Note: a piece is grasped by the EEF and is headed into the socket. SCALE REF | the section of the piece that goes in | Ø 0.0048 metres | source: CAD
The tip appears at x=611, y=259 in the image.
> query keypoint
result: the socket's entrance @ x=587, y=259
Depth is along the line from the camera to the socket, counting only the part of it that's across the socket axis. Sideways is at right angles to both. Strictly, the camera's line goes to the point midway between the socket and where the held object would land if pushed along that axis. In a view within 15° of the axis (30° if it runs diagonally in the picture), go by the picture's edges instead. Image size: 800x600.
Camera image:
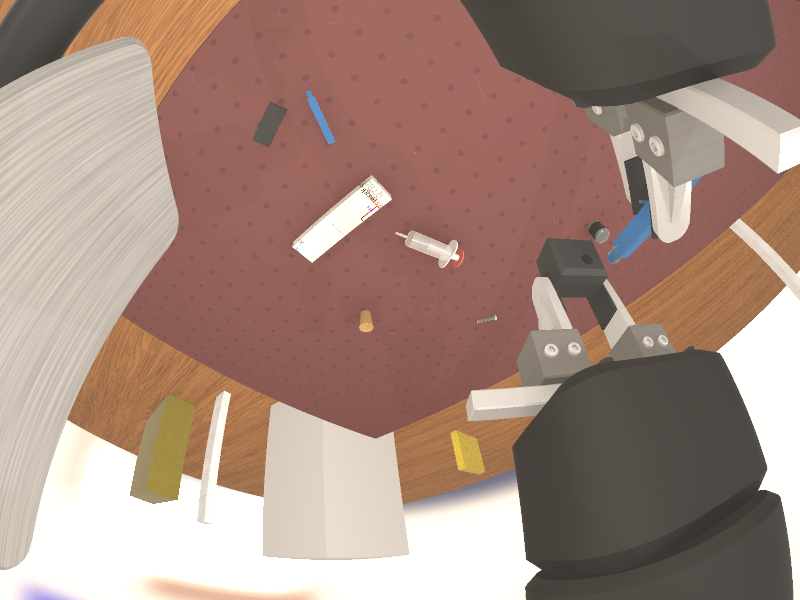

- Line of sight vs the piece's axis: 46°
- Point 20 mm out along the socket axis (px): x=609, y=220
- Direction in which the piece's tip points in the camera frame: [0.03, 0.40, 0.92]
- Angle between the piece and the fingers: 38°

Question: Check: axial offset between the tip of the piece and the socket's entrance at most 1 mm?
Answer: Yes
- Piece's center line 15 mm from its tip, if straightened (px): x=628, y=232
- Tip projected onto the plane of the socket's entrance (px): x=609, y=261

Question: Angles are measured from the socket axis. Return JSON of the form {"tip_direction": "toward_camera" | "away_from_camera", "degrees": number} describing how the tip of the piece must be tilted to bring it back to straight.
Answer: {"tip_direction": "toward_camera", "degrees": 8}

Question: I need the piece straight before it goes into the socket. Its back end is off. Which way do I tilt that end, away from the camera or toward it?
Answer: Away from the camera.

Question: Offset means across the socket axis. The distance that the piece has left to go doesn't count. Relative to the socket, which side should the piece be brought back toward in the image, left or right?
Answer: Left

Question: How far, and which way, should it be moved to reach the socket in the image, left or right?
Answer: 8 mm left

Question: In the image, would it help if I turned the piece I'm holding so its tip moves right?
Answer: Yes
